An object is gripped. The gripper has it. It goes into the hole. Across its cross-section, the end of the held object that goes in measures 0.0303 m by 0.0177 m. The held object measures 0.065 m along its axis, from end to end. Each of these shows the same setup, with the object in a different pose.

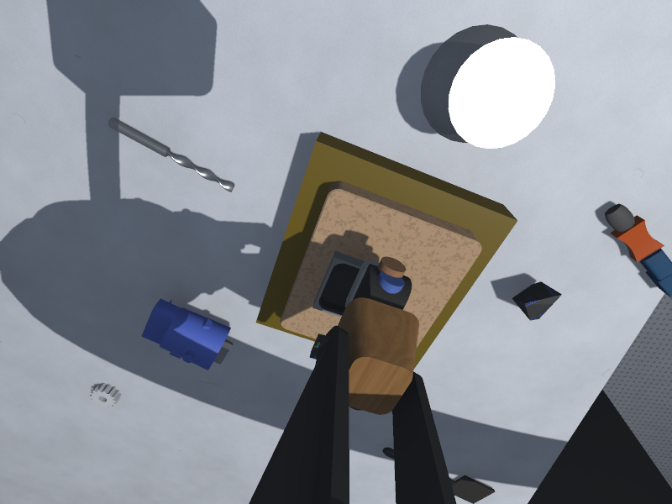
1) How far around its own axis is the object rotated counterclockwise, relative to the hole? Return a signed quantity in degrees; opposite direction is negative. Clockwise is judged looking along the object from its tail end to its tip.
1

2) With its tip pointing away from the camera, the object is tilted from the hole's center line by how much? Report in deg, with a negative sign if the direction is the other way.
2

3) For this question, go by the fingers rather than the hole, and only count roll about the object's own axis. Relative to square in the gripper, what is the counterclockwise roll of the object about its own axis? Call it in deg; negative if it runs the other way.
16

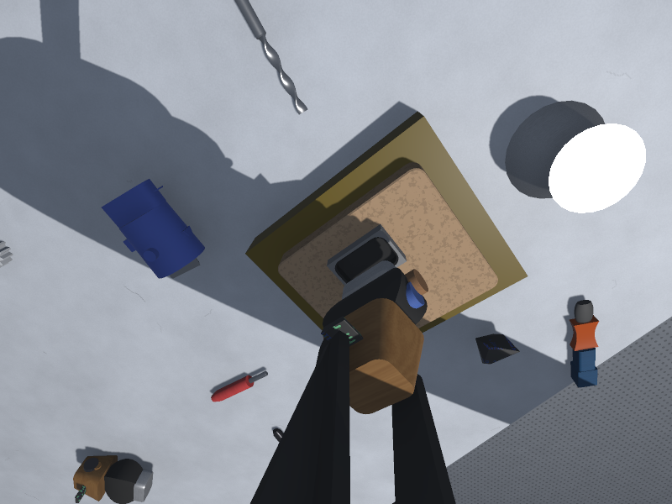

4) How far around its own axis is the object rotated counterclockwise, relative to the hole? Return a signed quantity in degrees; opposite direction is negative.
1

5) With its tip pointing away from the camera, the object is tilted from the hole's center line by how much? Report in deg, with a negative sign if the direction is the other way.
-2

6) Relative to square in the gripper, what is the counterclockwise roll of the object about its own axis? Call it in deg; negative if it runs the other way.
-15

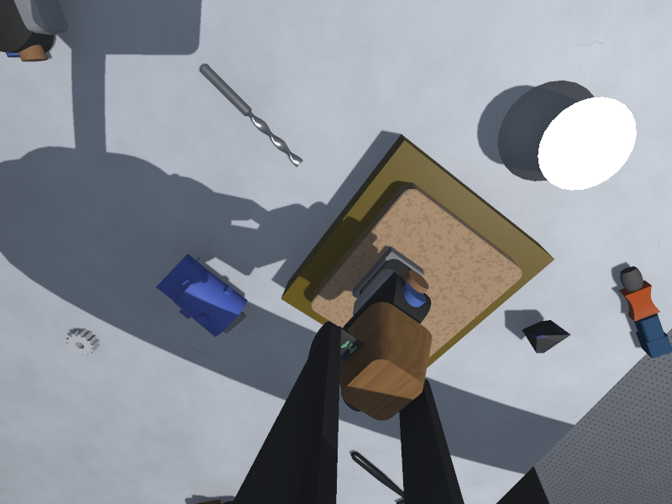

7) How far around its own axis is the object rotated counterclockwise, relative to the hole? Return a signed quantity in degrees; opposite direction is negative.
0

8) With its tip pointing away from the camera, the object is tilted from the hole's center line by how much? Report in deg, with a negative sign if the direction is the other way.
2

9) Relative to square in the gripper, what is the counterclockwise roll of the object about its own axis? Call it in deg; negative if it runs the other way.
0

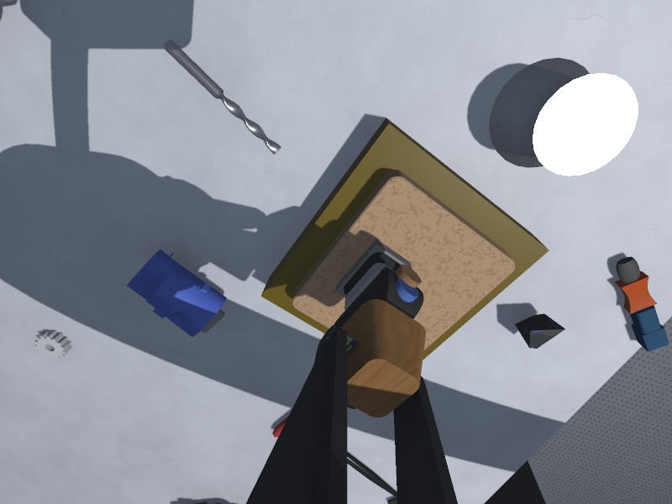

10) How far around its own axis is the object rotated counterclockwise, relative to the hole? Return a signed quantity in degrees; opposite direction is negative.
0

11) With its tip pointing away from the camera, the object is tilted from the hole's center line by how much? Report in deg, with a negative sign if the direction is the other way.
0

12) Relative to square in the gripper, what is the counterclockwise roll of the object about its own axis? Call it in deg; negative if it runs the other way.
0

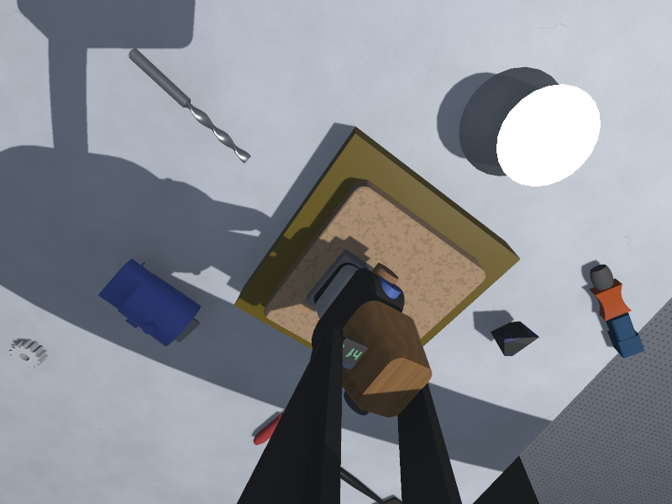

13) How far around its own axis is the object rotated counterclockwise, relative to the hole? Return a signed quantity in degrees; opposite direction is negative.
-2

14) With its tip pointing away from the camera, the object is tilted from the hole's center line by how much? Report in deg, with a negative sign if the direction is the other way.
1

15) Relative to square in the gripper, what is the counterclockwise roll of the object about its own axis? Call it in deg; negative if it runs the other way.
0

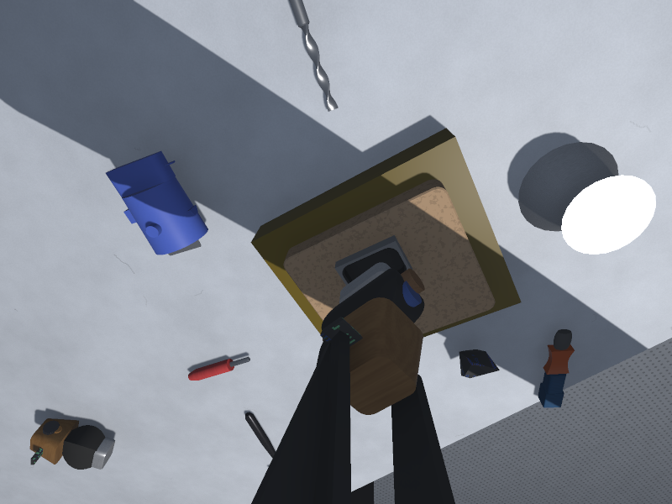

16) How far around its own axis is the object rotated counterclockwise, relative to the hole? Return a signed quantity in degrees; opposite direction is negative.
13

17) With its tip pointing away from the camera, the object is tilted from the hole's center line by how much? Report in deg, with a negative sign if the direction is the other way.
2

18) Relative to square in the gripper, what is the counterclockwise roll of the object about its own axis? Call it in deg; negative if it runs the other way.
-13

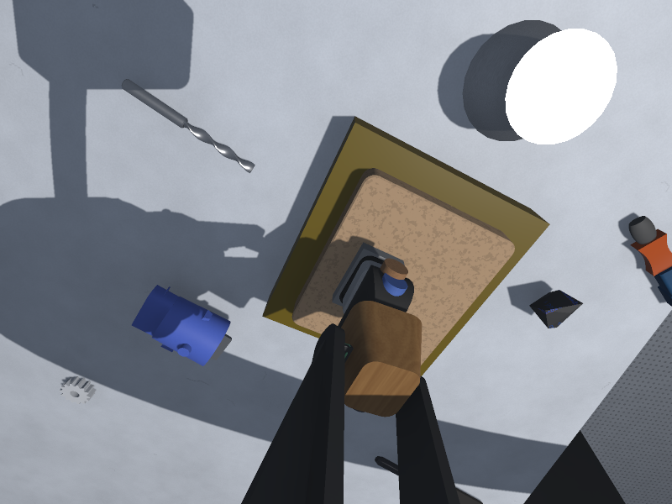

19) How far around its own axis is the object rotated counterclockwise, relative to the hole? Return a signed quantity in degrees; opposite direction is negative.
3

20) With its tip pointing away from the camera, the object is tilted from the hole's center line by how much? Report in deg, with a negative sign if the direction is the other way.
-1

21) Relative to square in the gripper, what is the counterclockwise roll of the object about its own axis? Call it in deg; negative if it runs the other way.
12

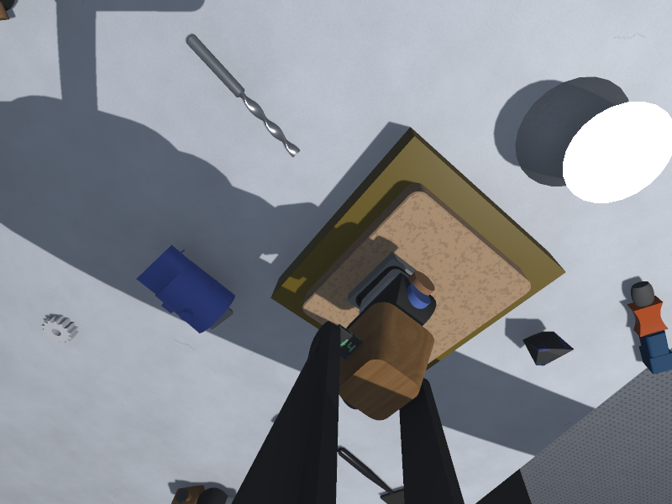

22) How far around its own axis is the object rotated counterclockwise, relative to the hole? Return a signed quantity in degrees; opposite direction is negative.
3

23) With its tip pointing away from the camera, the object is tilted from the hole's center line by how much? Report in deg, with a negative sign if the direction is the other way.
5

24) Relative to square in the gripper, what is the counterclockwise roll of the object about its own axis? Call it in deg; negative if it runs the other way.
0
